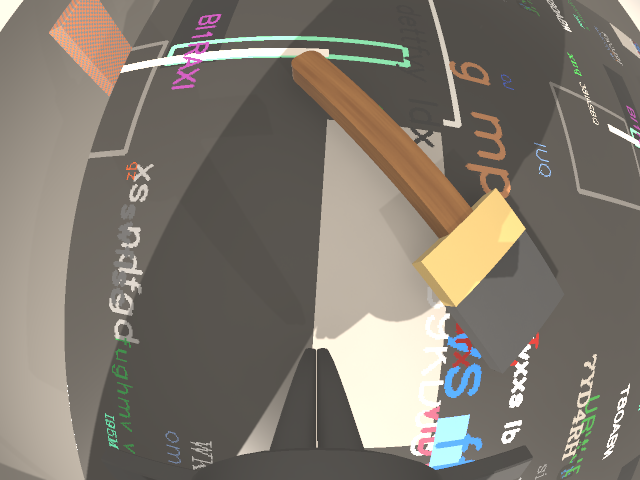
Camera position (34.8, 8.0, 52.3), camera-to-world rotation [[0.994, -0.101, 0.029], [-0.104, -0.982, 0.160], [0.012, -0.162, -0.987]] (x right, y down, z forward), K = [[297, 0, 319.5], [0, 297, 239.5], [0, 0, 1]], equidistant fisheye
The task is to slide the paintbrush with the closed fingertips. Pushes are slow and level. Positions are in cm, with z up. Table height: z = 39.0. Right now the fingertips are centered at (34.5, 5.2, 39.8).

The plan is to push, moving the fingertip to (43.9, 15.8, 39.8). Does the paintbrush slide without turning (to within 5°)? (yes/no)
no

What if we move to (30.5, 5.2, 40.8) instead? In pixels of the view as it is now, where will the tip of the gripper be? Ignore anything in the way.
(217, 364)

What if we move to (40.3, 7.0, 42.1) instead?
(465, 294)
